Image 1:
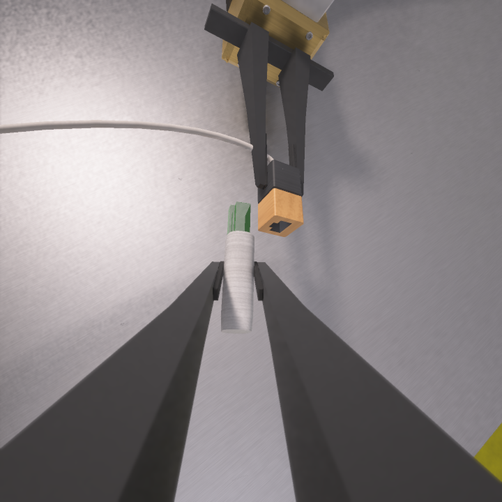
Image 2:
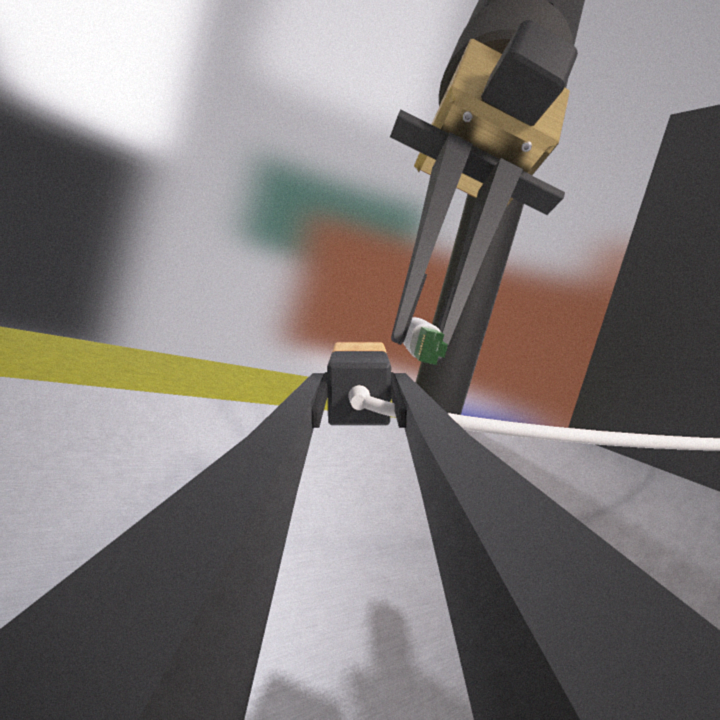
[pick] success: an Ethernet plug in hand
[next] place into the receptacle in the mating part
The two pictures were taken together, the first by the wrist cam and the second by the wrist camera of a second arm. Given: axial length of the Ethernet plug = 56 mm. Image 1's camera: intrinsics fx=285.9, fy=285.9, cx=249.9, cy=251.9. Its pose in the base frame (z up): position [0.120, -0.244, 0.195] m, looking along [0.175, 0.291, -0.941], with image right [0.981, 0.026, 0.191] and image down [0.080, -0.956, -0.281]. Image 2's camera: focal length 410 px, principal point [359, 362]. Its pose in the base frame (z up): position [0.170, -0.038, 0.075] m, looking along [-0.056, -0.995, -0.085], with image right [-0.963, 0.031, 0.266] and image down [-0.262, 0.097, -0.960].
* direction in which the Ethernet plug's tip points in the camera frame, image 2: [-0.01, 0.18, -0.98]
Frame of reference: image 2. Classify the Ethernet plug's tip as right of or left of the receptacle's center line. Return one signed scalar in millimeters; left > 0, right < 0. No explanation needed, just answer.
-26.3
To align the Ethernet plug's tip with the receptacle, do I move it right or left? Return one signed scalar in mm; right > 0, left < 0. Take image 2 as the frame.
-26.3
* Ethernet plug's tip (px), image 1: [240, 208]
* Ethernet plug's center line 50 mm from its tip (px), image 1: [236, 316]
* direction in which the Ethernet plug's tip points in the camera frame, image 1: [0.02, -0.93, 0.38]
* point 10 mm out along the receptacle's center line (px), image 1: [281, 244]
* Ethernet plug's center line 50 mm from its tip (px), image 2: [414, 332]
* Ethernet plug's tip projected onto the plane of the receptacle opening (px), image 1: [240, 208]
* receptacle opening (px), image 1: [280, 226]
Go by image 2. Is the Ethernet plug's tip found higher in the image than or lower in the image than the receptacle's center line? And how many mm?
higher, 7.3 mm
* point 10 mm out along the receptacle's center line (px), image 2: [359, 361]
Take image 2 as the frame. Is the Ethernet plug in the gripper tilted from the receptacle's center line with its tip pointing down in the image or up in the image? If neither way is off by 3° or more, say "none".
none
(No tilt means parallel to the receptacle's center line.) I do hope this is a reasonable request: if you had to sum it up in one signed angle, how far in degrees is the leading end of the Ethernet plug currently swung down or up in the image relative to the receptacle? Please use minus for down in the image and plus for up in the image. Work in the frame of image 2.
+2°
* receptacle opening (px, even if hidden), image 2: [359, 367]
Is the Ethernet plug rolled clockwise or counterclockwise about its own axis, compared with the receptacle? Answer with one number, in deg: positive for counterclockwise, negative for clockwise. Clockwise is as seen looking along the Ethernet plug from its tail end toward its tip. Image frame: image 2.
13
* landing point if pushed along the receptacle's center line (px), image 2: [431, 348]
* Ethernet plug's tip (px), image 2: [431, 347]
